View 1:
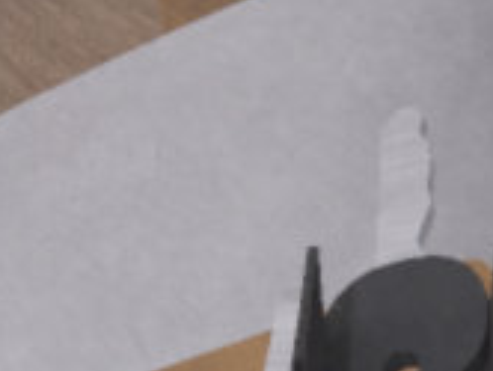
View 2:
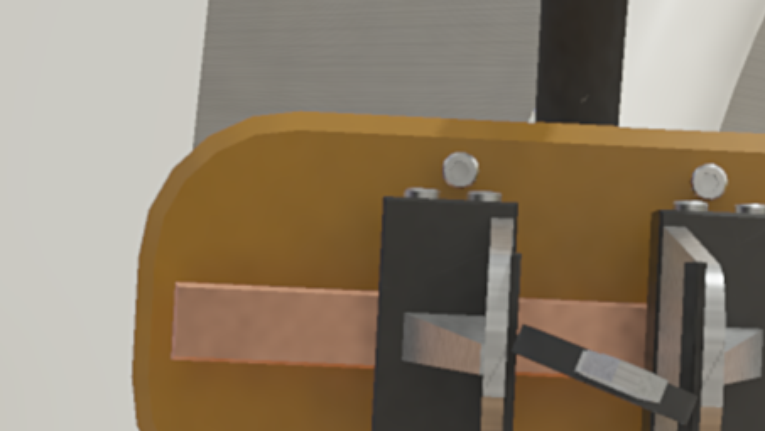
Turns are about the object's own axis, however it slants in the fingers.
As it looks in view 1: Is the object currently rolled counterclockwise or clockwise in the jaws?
Counterclockwise

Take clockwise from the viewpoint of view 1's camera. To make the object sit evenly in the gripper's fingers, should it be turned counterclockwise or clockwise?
Clockwise

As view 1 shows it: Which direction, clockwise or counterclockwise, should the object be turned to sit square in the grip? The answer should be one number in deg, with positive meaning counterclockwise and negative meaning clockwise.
-20
